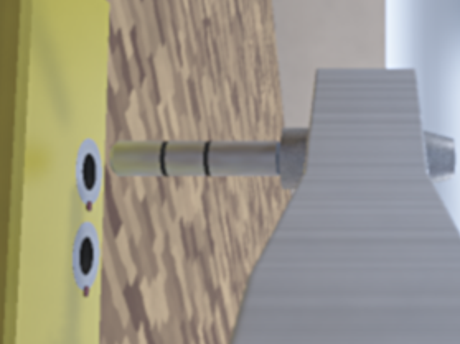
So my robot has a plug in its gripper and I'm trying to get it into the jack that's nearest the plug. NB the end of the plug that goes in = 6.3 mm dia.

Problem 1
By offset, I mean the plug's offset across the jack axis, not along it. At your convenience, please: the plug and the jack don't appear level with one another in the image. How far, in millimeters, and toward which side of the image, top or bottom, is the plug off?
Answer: Toward the top, 2.3 mm
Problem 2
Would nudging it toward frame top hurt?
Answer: Yes
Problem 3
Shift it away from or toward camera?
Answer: Away
